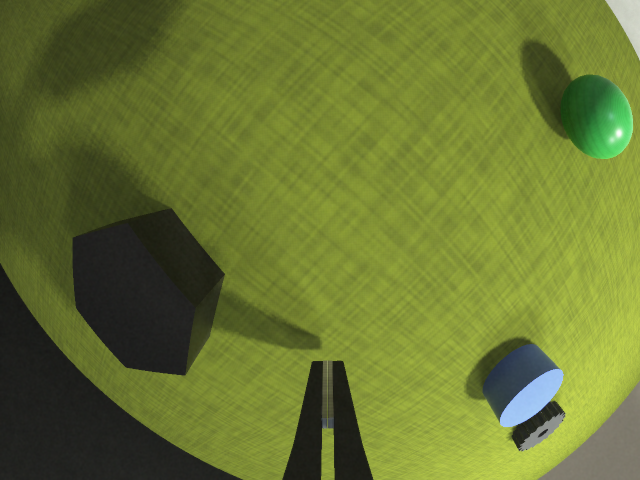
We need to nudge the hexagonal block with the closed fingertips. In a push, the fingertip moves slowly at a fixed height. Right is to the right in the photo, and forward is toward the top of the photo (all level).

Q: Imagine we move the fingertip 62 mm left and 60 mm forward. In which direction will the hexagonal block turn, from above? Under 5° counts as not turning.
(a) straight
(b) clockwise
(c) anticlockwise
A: c
